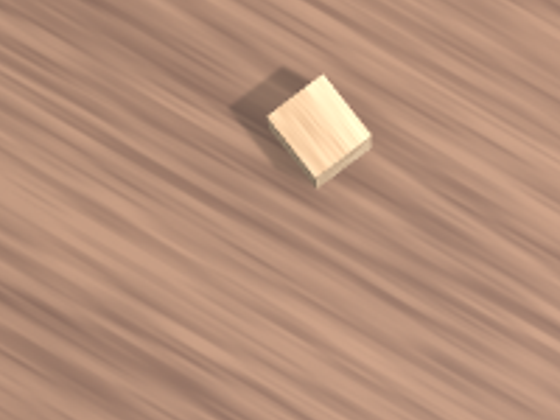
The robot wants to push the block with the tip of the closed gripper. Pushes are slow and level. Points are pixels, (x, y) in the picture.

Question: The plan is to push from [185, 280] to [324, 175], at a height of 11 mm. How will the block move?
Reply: It slides, and turns counterclockwise by about 20° (seen from above).
